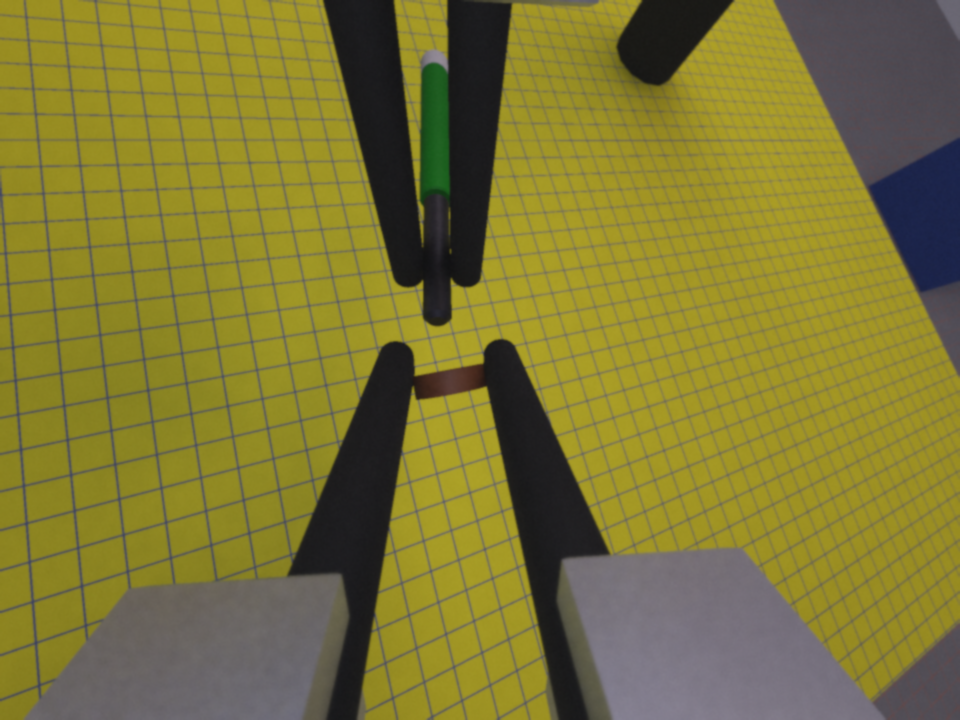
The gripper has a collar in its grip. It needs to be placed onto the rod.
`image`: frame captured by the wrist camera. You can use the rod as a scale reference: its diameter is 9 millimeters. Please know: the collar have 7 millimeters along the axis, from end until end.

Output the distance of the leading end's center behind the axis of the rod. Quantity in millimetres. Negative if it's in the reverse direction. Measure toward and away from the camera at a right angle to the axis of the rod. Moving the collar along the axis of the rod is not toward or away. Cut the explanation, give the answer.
4
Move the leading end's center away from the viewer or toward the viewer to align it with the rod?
toward
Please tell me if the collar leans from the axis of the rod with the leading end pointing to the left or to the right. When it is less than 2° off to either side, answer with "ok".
left
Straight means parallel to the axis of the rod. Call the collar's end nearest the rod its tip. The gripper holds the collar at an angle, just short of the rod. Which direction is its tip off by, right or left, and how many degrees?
Left, 9 degrees
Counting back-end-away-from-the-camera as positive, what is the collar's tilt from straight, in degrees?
23 degrees
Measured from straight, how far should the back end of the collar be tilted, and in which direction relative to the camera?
23°, toward the camera
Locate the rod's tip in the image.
(437, 321)
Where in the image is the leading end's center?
(447, 369)
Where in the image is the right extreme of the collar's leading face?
(482, 363)
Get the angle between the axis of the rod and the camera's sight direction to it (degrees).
60°
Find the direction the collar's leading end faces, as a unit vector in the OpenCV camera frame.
[-0.18, -0.98, 0.01]
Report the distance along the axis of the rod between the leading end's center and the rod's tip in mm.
14 mm
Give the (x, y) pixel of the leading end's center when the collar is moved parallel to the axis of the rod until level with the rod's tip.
(446, 327)
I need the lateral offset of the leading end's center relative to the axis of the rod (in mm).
4 mm
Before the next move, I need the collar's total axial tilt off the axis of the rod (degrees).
24°
